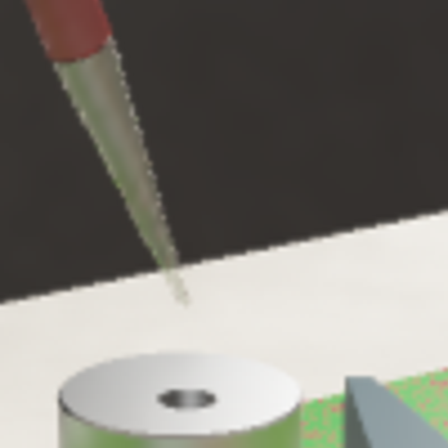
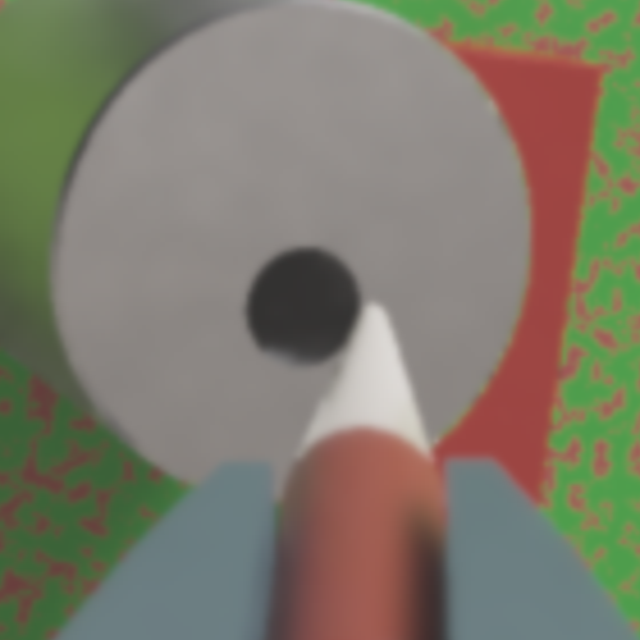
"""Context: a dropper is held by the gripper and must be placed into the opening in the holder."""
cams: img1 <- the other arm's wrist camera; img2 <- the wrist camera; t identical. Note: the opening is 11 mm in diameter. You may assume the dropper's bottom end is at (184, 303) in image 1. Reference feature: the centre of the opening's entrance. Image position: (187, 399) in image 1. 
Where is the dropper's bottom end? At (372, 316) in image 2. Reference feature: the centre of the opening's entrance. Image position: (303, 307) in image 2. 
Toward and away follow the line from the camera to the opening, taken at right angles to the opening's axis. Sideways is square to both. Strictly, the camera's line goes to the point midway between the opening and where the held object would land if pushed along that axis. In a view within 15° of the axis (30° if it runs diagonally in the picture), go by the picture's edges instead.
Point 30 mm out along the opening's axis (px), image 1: (187, 237)
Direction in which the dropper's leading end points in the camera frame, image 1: [0.34, 0.80, 0.49]
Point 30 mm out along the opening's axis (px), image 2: (428, 371)
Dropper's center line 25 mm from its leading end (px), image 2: (368, 400)
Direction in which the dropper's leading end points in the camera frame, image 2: [0.00, -0.34, 0.94]
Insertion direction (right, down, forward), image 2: [-0.37, -0.26, 0.89]
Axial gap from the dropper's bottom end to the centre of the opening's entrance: 17.4 mm
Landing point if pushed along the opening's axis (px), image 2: (303, 282)
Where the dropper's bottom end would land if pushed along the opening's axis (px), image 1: (184, 394)
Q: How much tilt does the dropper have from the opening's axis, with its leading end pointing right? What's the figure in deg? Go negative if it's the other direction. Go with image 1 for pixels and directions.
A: 20
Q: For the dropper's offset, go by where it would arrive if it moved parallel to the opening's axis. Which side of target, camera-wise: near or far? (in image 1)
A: Far.
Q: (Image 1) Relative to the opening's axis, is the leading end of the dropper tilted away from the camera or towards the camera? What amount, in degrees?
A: 9° away
